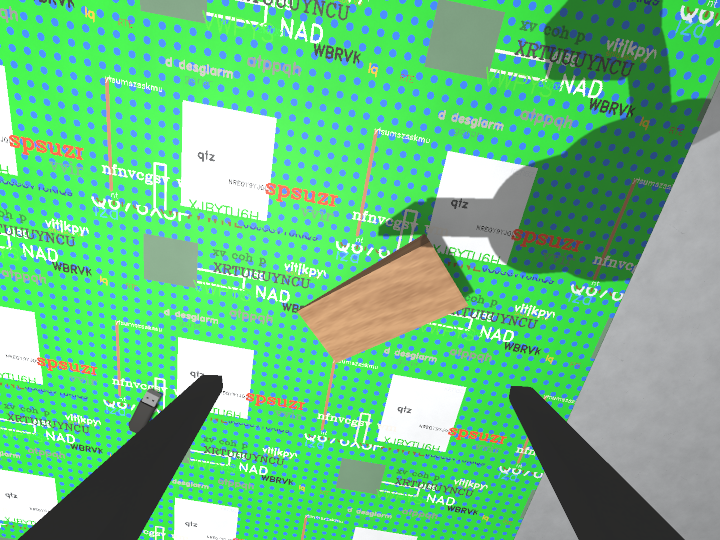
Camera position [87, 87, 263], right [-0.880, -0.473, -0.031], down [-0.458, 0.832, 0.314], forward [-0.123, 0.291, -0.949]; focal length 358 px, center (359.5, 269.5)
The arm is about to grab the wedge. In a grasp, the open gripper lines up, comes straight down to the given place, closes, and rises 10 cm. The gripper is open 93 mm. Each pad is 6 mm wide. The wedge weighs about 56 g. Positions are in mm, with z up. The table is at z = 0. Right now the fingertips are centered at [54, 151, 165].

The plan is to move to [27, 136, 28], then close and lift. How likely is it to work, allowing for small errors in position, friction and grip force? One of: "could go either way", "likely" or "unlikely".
unlikely

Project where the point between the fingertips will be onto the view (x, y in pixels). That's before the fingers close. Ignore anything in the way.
[413, 262]

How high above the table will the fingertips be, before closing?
28 mm
